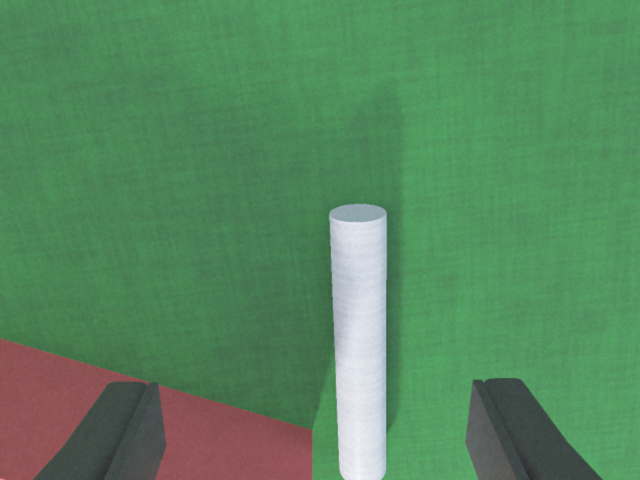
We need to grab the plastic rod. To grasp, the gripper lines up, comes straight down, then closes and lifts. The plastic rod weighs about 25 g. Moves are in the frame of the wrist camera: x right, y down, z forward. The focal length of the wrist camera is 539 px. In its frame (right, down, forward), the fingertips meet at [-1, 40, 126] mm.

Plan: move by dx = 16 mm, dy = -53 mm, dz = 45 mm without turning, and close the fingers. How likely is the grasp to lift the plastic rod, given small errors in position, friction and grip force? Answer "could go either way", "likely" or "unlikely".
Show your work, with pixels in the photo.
Open fingertips: [255, 200] and [479, 199]
Their height above the table: 9 mm
Way in: clear.
The fingers overlap it by 9 mm from their tips.
Width at the pads: 17 mm
Once gripped, the pads press on it about 5° from head-on.
Weight: about 25 g
Center of mass: [360, 353], 52 mm horizontally from the middle of where it's gripped
The pads can hold that.
Answer: likely

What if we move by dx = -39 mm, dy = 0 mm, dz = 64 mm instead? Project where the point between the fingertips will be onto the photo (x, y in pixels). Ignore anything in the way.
[206, 354]

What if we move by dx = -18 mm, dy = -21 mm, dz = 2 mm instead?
[241, 319]

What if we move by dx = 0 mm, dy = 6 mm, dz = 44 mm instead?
[317, 385]
